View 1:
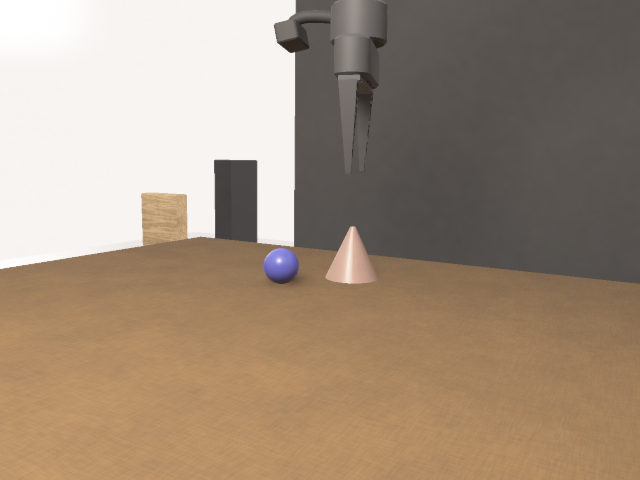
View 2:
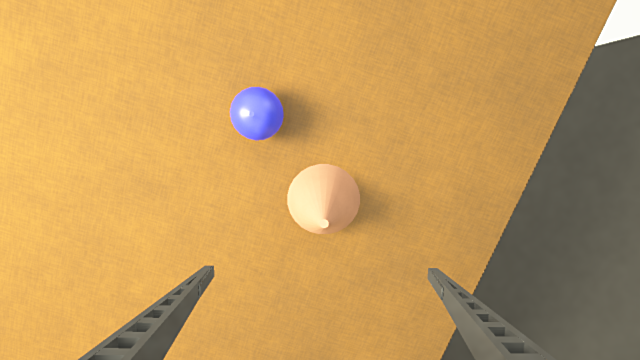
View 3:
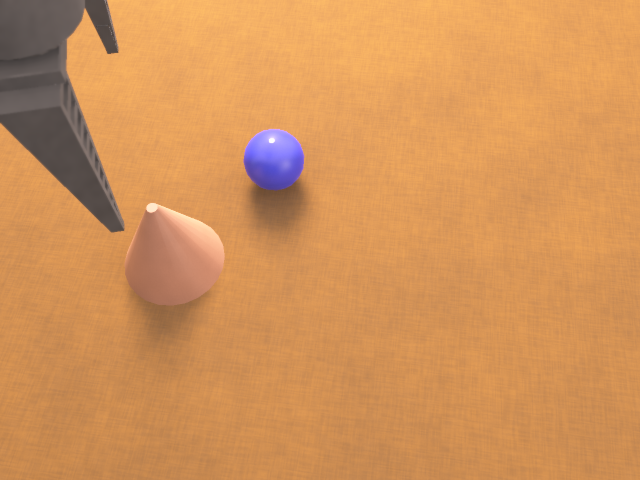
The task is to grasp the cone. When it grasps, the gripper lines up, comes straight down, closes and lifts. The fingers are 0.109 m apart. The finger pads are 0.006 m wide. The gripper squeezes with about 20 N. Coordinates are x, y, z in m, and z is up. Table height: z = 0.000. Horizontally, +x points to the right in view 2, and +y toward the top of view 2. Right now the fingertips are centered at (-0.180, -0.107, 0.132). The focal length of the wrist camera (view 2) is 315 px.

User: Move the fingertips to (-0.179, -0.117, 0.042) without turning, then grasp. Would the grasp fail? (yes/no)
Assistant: yes
